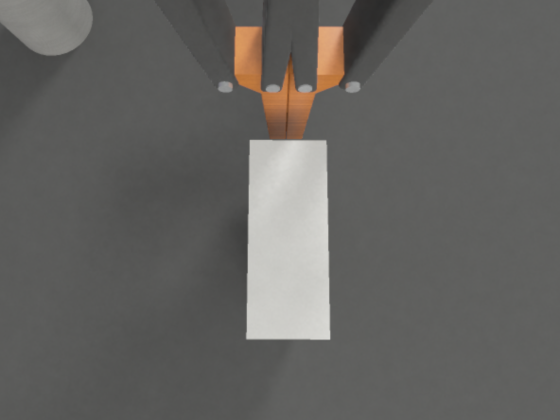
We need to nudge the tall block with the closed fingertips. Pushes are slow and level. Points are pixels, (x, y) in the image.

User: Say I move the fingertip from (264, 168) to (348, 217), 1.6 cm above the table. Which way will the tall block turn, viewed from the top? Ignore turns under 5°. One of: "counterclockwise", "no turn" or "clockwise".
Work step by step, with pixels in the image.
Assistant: In the image, it goes mostly right.
The center of mass is at (285, 245). Projected to the push's height, it's at (284, 250).
The push's line passes above the center of mass.
Pushing right, above the center of mass, turns it clockwise.
Answer: clockwise
